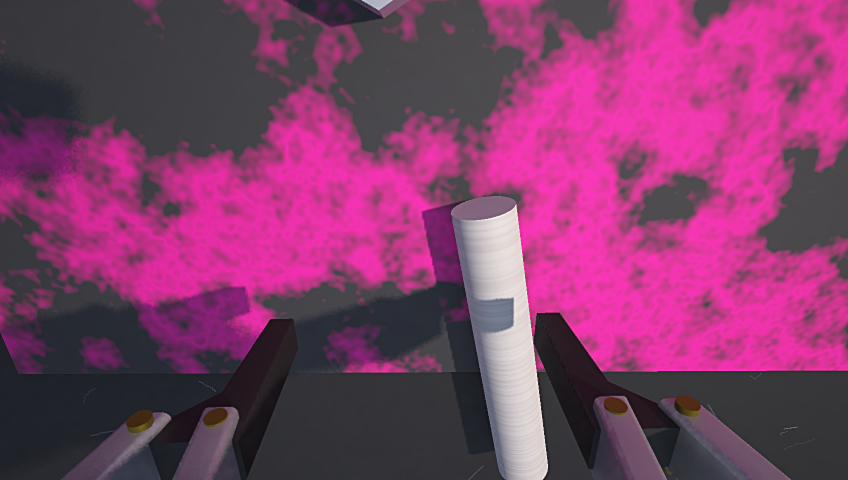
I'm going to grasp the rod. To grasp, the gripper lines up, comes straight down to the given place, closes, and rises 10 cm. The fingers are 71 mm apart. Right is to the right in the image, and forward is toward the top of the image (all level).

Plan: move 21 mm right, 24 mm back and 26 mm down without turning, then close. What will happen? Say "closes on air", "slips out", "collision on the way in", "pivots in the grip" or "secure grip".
secure grip
